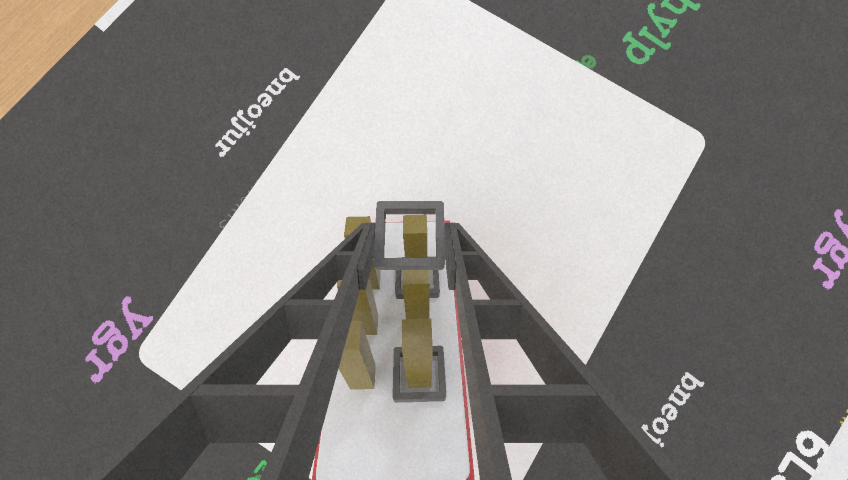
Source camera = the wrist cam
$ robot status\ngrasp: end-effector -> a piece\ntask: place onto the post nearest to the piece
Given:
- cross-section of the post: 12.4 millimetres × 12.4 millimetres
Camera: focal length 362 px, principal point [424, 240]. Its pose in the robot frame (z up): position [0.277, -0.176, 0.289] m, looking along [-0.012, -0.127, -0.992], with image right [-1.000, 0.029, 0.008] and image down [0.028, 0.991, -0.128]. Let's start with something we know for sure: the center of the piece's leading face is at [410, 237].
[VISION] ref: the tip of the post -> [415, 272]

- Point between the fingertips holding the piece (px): [410, 231]
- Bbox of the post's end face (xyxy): [402, 261, 429, 284]
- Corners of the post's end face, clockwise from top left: [402, 261], [428, 261], [429, 283], [402, 284]
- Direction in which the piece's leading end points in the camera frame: [0.00, 0.33, 0.94]
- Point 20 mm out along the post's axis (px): [414, 246]
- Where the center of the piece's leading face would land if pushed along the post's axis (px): [412, 274]

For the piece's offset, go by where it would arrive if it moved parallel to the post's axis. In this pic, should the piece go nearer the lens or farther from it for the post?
Farther

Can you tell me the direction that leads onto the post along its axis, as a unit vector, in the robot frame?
[0.00, 0.51, -0.86]

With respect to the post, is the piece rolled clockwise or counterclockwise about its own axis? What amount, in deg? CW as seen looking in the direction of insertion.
Clockwise, 2°

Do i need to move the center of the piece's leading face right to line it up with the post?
Yes

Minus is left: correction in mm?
2 mm

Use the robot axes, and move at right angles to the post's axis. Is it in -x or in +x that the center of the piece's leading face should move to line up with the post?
-x

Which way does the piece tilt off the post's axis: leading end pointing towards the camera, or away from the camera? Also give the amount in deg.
Away, 19°

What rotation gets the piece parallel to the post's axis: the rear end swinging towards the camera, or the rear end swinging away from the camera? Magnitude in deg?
Away, 19°
